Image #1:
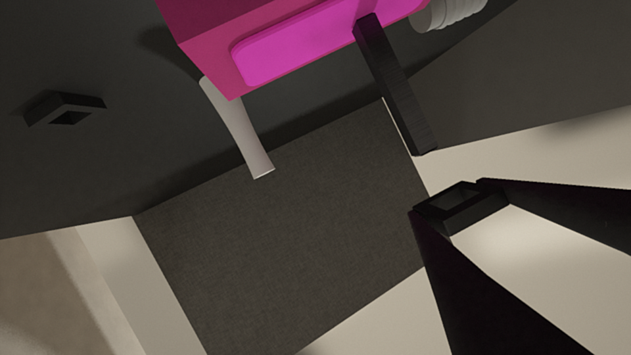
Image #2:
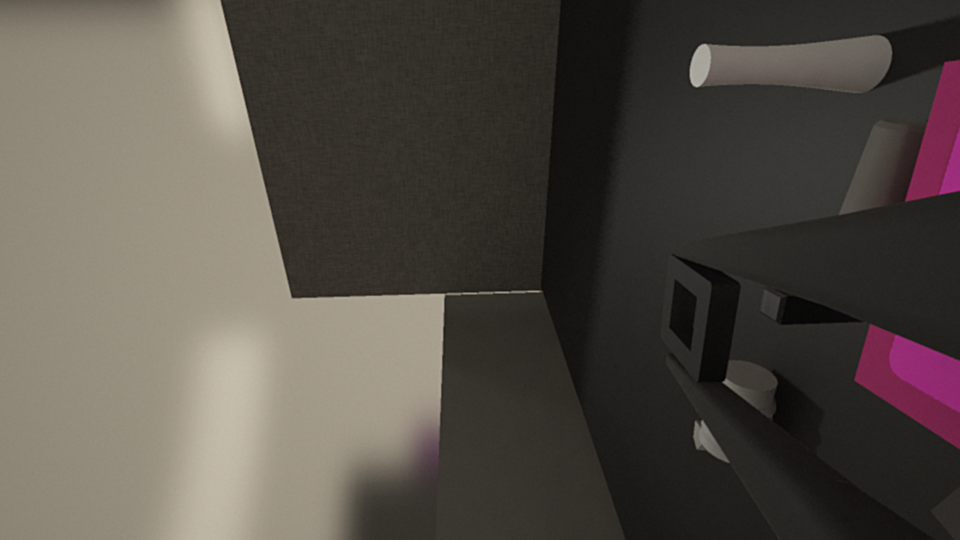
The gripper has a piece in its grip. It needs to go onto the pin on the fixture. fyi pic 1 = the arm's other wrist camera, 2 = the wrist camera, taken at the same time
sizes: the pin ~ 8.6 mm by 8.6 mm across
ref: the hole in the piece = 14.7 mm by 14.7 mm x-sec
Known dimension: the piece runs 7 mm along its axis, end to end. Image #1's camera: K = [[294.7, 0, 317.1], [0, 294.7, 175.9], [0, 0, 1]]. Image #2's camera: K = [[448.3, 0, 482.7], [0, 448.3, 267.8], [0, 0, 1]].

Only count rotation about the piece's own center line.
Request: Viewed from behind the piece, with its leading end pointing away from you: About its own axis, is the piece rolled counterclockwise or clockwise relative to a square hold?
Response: clockwise
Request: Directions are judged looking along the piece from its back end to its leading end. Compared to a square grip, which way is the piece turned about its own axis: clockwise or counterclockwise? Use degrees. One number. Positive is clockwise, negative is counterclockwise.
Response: 8
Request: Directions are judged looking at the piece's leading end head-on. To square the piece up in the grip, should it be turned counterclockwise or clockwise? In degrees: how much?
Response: clockwise, 8°
